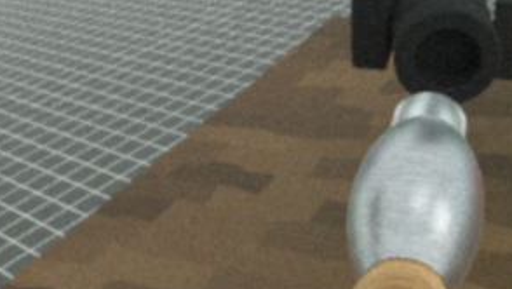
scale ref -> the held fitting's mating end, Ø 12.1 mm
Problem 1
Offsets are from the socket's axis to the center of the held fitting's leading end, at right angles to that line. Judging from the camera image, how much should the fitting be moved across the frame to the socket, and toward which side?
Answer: 5 mm toward the right
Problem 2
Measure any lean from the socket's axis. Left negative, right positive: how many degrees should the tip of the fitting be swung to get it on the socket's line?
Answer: -8.3°
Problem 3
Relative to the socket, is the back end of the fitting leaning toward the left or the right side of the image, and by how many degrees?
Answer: Toward the left side, 8.3 degrees
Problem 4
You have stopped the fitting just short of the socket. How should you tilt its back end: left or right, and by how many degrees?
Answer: Right, 8.3°
